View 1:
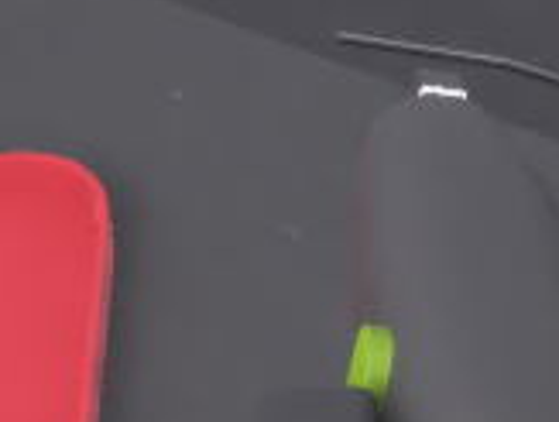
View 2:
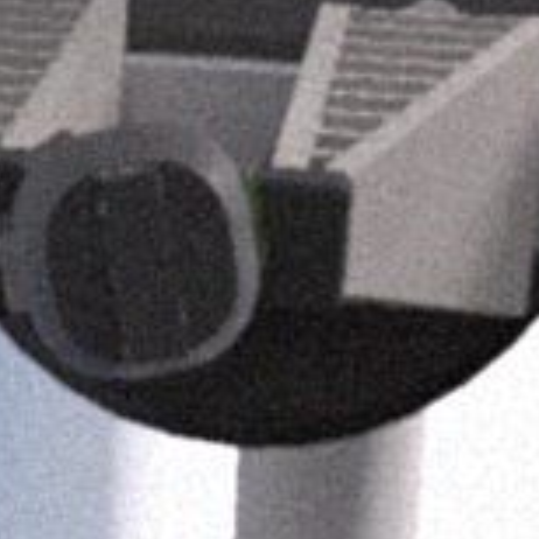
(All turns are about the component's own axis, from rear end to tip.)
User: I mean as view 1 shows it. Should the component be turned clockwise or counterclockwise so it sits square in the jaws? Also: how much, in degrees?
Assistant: 15° counterclockwise
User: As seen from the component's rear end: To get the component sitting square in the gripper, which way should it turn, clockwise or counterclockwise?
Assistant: counterclockwise
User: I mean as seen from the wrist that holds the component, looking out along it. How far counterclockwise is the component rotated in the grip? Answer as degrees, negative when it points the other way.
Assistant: -15
